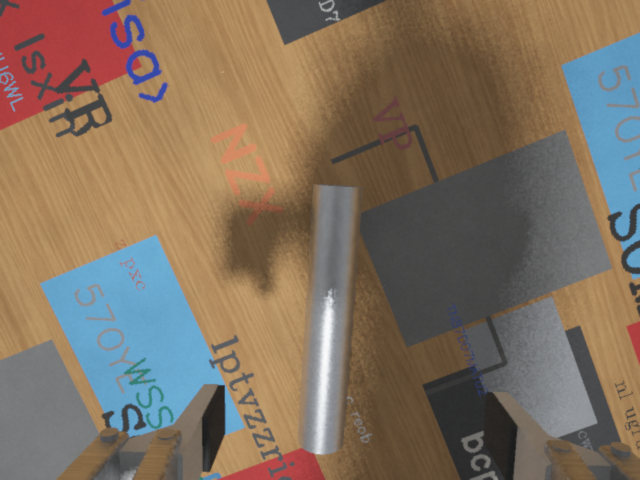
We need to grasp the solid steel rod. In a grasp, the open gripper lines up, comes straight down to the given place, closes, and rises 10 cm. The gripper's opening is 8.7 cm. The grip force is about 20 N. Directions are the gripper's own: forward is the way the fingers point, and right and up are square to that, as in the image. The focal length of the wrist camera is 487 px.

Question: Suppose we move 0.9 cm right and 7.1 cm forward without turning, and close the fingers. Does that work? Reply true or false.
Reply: false

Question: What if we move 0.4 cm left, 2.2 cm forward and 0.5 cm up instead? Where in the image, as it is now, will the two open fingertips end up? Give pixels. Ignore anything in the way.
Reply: (226, 368) and (455, 374)
